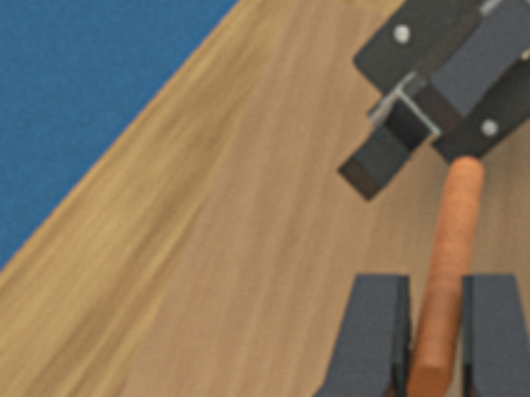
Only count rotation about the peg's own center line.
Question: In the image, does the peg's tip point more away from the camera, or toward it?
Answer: away
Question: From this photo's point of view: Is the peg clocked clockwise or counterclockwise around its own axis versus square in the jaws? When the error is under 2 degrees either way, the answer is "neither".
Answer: clockwise
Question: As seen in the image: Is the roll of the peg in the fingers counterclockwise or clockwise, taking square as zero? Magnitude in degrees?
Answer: clockwise, 17 degrees
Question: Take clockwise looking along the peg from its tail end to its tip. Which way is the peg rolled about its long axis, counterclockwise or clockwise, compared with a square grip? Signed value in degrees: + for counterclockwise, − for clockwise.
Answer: -17
